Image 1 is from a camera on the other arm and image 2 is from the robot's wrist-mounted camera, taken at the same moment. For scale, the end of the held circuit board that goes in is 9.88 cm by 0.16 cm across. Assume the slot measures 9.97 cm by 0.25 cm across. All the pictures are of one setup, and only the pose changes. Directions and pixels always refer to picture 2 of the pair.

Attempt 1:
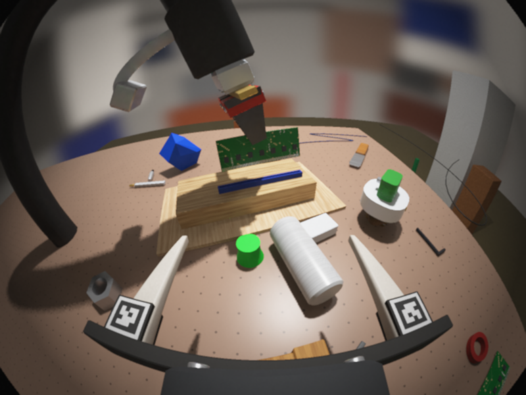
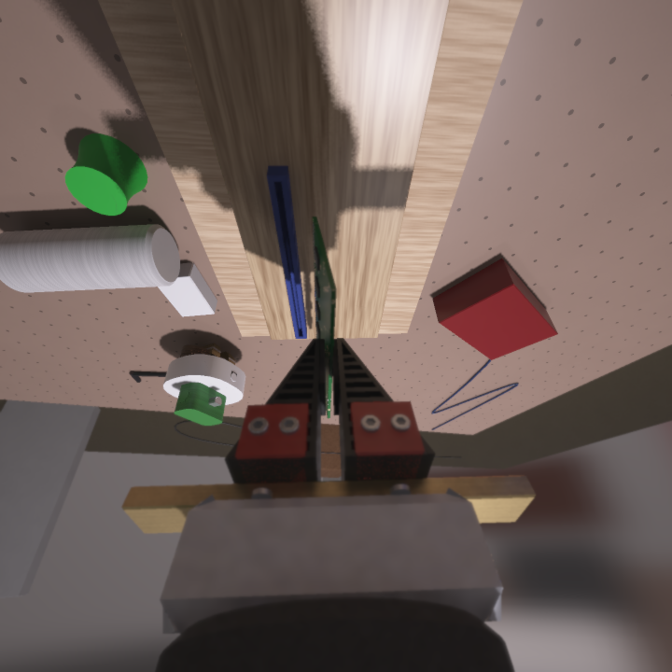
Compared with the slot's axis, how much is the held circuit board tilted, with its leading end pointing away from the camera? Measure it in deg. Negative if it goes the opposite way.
3
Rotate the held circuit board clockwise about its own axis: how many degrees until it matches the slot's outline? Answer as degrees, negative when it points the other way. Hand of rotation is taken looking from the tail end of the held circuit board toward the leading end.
-2
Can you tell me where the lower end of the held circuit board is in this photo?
[316, 308]

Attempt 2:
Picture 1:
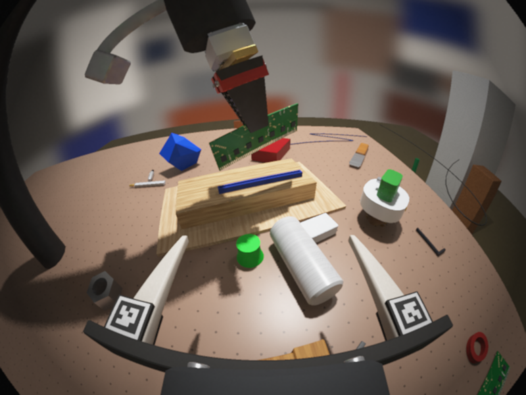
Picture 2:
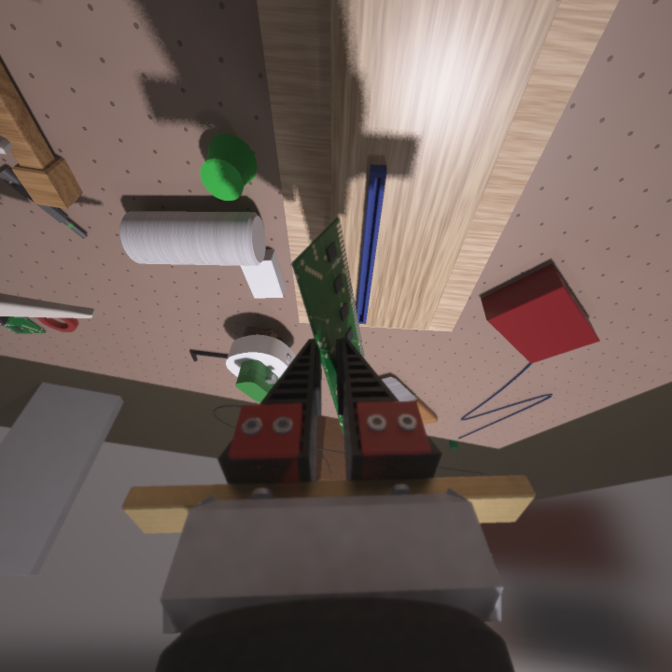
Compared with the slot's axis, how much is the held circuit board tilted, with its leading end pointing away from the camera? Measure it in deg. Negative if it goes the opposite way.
10
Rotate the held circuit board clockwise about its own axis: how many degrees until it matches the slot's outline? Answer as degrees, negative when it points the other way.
15
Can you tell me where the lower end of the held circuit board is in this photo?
[356, 318]

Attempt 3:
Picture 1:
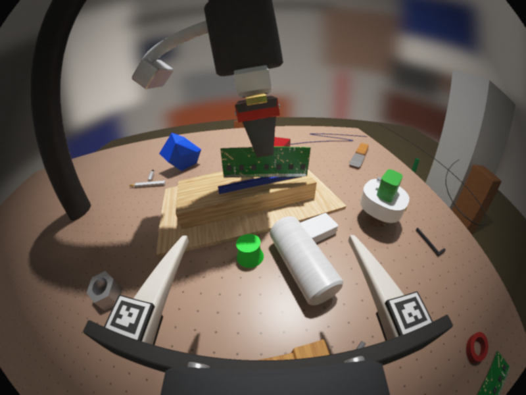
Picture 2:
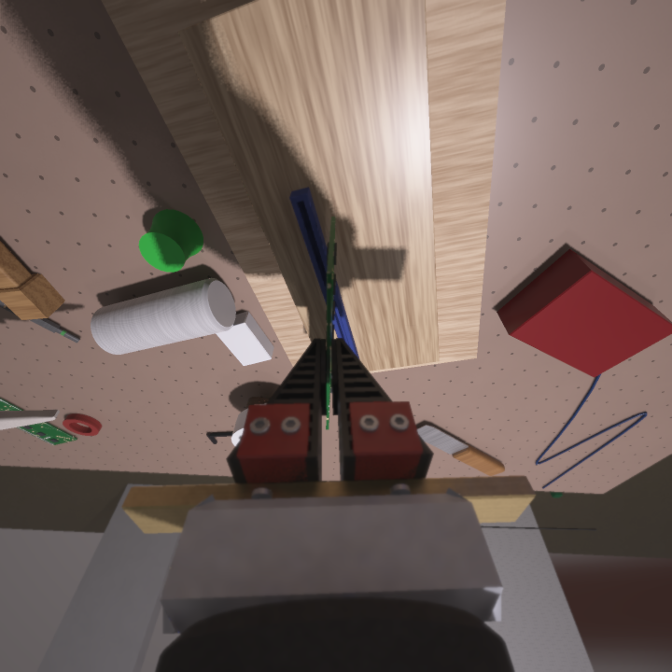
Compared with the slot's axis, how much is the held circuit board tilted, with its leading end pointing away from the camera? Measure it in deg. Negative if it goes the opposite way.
-2
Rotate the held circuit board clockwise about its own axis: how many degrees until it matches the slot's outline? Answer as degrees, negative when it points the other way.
-16
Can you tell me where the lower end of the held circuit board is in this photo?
[331, 313]
